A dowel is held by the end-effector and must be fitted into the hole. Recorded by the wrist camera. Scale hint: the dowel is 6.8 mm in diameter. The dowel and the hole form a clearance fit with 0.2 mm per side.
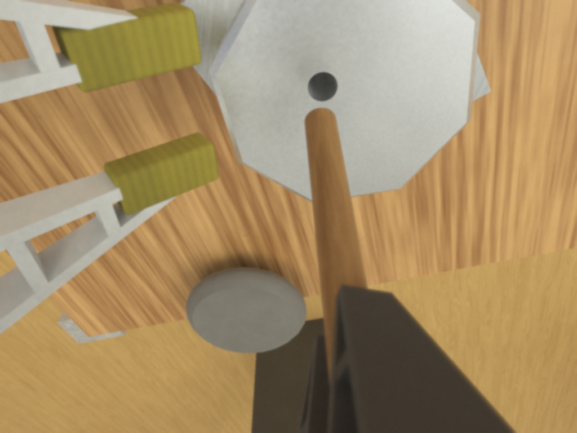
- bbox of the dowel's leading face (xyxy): [304, 107, 336, 134]
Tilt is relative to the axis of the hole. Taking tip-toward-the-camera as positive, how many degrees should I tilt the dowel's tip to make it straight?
-10 degrees
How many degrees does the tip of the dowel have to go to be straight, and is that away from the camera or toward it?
10°, away from the camera
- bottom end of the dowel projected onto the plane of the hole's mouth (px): [316, 95]
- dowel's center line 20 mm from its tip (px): [329, 187]
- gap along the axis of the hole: 14.1 mm
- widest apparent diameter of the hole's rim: 31 px
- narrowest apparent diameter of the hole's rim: 29 px
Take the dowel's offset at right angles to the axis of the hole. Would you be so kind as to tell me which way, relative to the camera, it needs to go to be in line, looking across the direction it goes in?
Toward the camera
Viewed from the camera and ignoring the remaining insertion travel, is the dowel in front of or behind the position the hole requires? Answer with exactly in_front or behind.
behind
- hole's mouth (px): [322, 87]
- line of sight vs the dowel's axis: 36°
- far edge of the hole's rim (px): [325, 101]
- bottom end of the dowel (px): [320, 121]
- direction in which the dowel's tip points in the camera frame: [-0.03, -0.75, 0.66]
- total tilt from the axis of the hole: 10°
